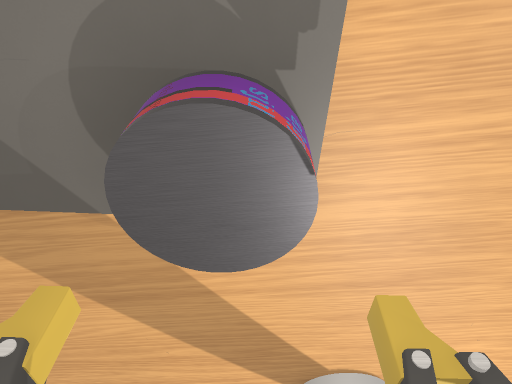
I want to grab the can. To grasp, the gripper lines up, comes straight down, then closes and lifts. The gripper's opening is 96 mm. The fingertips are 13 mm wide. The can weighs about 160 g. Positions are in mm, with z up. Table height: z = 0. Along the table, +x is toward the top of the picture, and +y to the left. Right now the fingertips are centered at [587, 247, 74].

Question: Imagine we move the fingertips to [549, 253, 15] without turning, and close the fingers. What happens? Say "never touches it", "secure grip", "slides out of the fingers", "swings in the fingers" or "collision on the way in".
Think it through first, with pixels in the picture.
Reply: Open fingertips: [137, 245] and [315, 250]
Their height above the table: 15 mm
Way in: clear.
The fingers overlap it by 20 mm from their tips.
They meet a corner or a slope.
That's too steep for friction to hold.
Answer: slides out of the fingers

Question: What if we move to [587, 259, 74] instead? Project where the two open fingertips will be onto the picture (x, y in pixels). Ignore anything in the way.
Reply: [39, 298] and [334, 306]

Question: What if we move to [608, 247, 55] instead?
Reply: [81, 209] and [368, 217]

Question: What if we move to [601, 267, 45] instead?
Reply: [45, 207] and [304, 214]

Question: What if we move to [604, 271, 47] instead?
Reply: [27, 204] and [293, 211]

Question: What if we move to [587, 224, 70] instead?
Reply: [149, 288] and [435, 295]

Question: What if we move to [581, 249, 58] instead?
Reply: [94, 270] and [349, 277]

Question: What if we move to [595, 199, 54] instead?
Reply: [227, 238] and [495, 245]

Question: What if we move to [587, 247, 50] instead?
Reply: [104, 243] and [354, 250]
